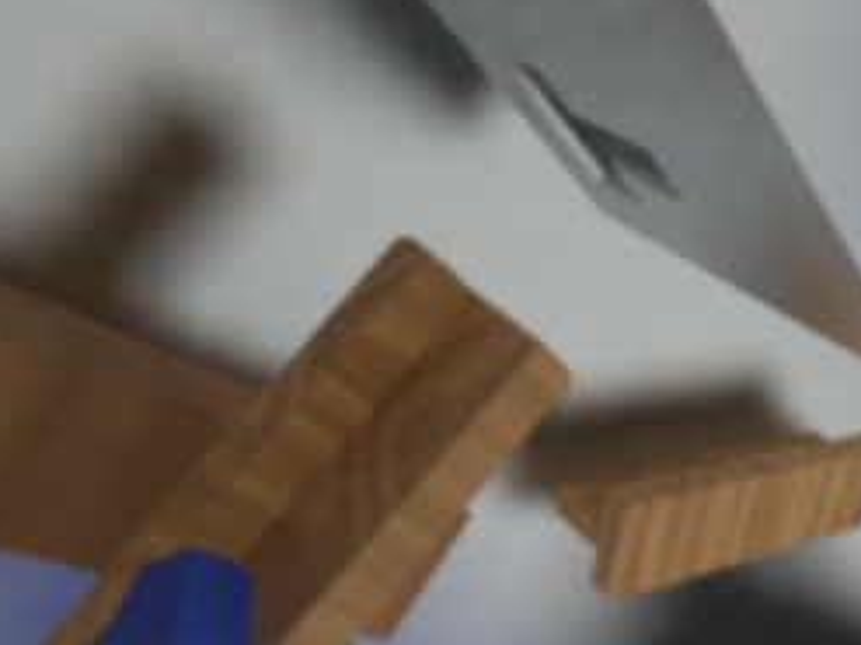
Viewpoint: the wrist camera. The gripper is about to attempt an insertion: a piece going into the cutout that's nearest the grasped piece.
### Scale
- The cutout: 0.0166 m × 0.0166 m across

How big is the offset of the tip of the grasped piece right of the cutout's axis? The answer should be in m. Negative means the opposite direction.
0.0034

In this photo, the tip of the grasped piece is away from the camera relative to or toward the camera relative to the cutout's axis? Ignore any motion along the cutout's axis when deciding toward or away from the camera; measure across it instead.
Toward

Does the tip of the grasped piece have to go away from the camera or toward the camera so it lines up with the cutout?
Away

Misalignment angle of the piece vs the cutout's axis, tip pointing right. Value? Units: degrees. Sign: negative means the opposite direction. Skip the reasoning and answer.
0
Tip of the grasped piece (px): (508,319)
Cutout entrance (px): (604,147)
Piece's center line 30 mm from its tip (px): (271,594)
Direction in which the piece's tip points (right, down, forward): [0.64, -0.76, 0.07]
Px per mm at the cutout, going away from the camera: 2.6
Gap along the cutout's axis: 0.0175 m
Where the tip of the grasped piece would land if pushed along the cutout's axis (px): (641,164)
